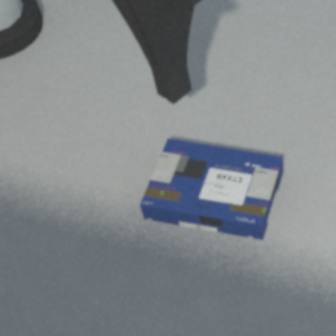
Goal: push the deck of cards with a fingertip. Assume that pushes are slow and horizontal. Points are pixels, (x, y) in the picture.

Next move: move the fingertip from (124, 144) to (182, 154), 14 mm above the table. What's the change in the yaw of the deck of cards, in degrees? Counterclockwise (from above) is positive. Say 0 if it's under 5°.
-14
